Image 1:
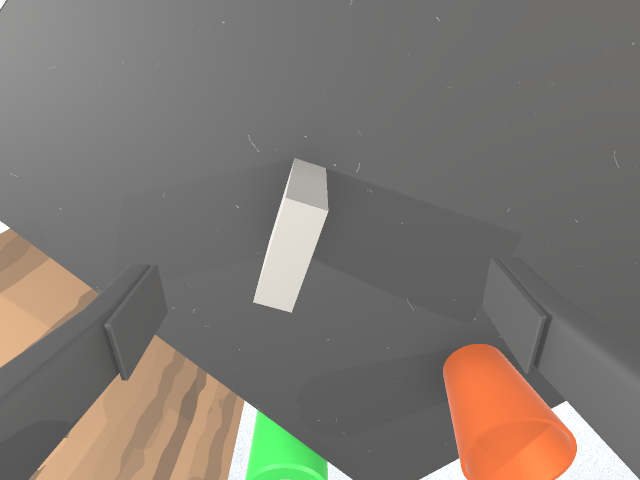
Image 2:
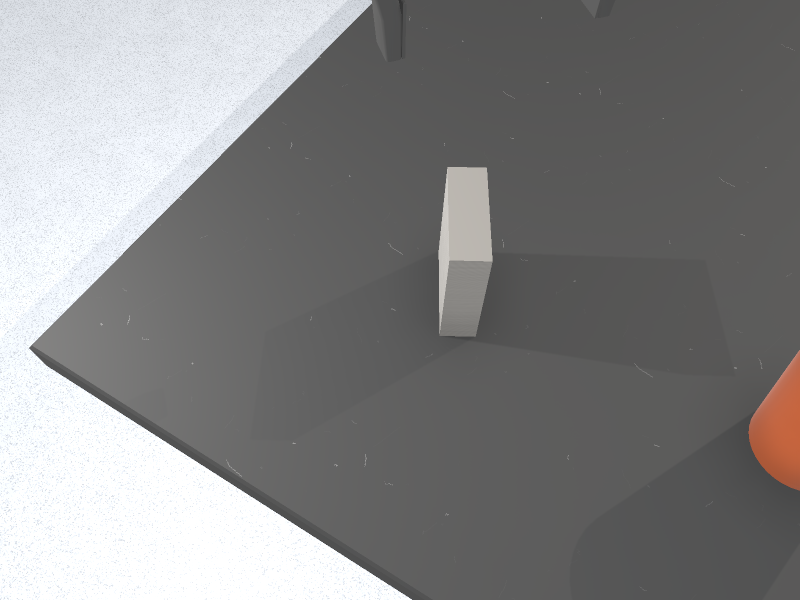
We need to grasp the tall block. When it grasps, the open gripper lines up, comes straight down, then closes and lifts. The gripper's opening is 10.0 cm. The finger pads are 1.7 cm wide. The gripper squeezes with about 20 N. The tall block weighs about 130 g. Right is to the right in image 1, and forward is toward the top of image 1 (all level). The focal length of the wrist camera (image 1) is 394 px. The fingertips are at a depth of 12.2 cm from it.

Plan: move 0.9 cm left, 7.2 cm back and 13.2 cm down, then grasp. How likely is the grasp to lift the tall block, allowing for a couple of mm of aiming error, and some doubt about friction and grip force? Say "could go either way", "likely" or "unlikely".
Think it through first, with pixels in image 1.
Open fingertips: [235, 274] and [380, 271]
Their height above the table: 4.6 cm
Way in: clear.
The fingers overlap it by 4.1 cm from their tips.
Width at the pads: 2.4 cm
Once gripped, the pads press on it head-on.
Weight: about 130 g
Center of mass: [293, 228], 3.2 cm horizontally from the middle of where it's gripped
The pads can hold that.
Answer: likely
